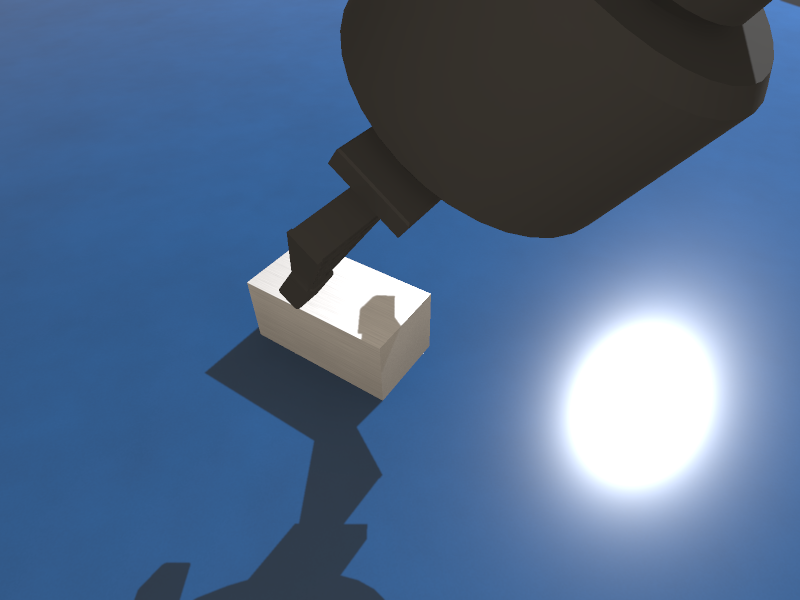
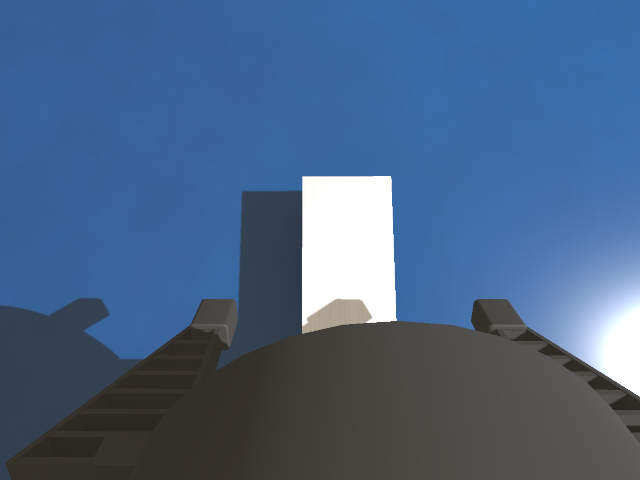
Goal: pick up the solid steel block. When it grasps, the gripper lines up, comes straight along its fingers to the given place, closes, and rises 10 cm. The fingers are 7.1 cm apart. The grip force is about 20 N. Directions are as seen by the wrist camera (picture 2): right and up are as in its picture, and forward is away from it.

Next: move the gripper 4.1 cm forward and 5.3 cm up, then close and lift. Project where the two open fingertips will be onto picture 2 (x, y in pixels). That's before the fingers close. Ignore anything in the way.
(256, 159) and (438, 160)

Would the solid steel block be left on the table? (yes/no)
yes
